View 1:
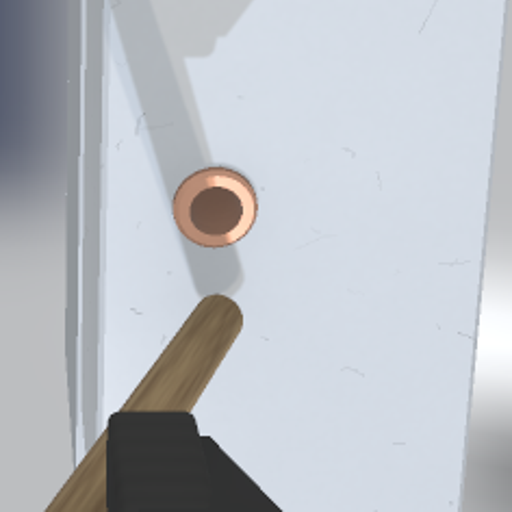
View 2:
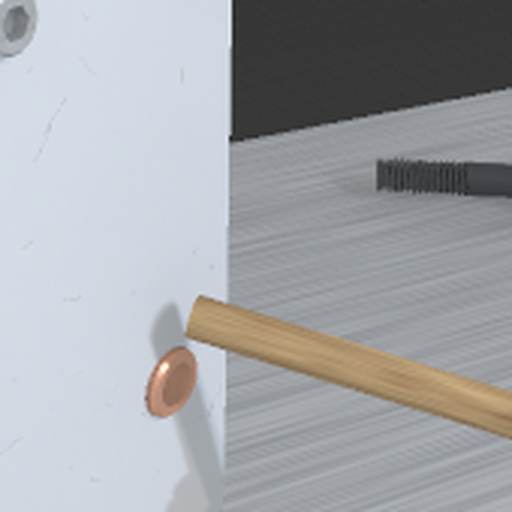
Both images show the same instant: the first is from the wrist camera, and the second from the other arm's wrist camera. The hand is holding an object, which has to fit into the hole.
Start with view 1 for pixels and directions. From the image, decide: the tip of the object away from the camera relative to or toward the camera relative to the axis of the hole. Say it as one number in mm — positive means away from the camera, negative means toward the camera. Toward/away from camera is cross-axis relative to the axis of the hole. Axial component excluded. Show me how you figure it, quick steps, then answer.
View 1: tip at (218, 318), hole at (216, 211)
View 2: tip at (193, 316), hole at (177, 385)
Let g be the gap along the axis, d the offset away from view 1's camera, and s the offset to the right in view 1
s ≈ -2.4 mm
In view 1 it looks 8.9 mm out along the axis: 0.43 g + 0.9 d + 0.02 s = 8.9
In view 2 it looks -1.3 mm out along the axis: 0.86 g - 0.44 d - 0.25 s = -1.3
Solving: g = 2.3 mm, d = 8.8 mm
Final answer: 8.8
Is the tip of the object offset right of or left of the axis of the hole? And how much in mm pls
Left, 2.4 mm
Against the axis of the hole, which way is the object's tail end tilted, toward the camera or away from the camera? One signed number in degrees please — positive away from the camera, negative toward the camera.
-15
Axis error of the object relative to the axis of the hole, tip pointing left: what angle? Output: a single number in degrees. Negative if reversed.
-16
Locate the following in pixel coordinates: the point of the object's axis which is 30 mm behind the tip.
(126, 454)
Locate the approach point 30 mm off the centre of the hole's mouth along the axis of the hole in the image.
(274, 394)
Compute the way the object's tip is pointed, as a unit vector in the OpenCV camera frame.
[0.34, -0.11, 0.94]
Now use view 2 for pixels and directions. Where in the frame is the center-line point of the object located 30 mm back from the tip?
(496, 410)
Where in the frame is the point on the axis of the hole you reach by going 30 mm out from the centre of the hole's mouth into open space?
(439, 503)
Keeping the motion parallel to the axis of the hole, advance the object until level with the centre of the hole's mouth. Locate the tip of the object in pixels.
(174, 308)
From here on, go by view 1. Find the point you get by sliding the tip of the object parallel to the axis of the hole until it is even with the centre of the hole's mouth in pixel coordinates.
(215, 306)
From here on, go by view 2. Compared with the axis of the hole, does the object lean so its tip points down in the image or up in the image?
Down
